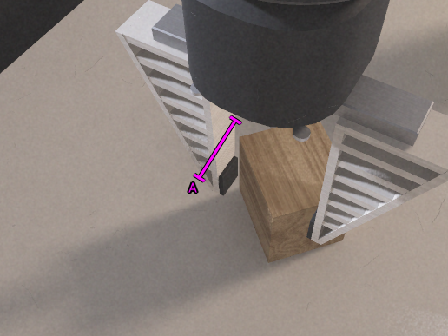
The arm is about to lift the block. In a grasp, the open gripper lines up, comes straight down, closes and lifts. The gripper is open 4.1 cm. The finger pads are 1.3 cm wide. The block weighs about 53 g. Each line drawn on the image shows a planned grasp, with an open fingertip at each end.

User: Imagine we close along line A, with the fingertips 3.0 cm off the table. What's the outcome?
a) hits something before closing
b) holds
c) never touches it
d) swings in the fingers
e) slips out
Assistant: c
